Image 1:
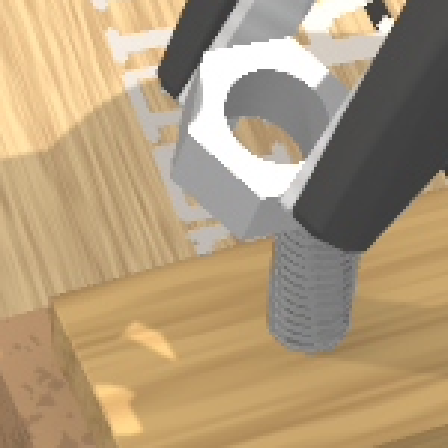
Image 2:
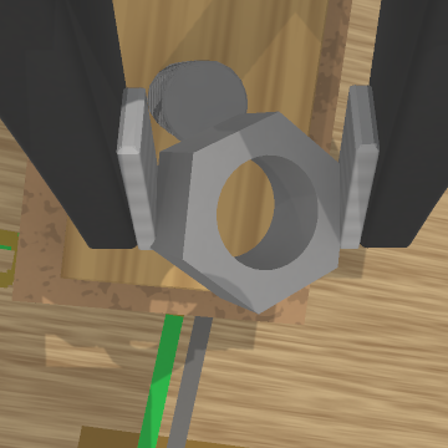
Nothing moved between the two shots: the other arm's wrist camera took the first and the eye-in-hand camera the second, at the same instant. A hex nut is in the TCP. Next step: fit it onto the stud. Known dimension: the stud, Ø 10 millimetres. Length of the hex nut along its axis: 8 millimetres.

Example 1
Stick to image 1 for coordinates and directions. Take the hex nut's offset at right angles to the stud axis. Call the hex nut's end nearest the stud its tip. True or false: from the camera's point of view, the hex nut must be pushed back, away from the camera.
True
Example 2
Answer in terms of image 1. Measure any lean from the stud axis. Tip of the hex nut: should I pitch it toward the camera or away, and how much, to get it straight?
Toward, 10°
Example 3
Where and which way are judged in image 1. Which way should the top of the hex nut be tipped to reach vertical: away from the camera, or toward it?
away
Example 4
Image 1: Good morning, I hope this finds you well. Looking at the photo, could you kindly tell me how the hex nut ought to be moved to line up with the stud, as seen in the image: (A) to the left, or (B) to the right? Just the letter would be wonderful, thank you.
B
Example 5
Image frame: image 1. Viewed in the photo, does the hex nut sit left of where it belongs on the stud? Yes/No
Yes
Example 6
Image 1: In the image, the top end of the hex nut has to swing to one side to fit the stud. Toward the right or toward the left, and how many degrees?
Toward the left, 12°
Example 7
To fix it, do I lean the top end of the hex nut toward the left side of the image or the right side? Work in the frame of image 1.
Left side
